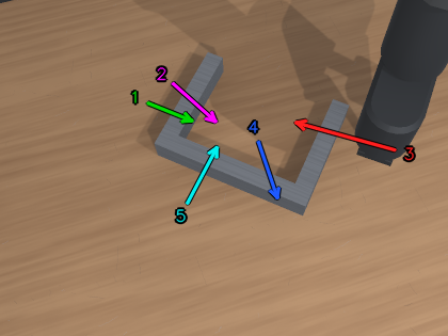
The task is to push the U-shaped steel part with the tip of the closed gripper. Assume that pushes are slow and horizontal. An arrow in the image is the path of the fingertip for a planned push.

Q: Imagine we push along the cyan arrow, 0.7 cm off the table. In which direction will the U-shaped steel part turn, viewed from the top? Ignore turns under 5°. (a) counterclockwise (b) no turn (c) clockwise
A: c
